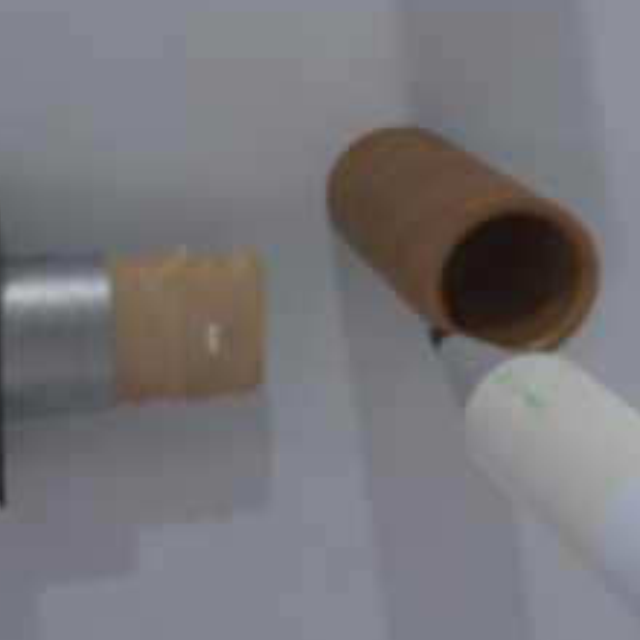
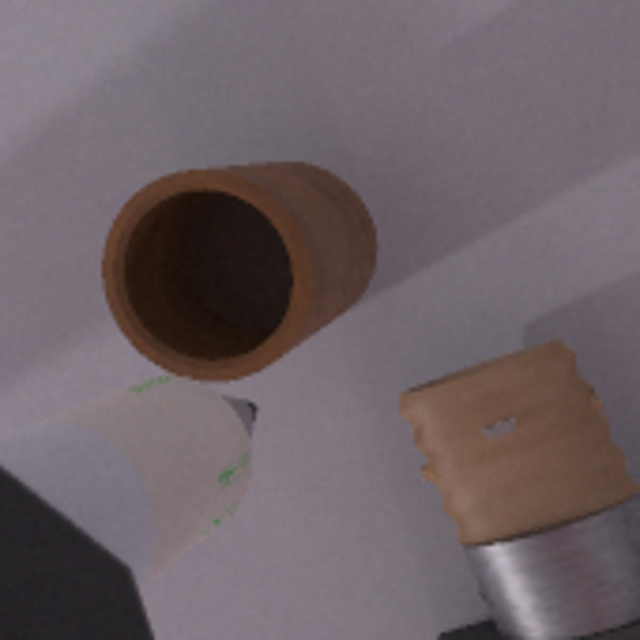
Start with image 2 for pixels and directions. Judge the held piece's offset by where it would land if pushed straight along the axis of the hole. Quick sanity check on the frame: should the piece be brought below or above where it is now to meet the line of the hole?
Above

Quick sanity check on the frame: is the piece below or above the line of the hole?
Below

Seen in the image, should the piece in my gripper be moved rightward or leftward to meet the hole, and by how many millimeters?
Leftward, 9 mm

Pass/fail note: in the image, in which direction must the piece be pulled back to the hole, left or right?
Left
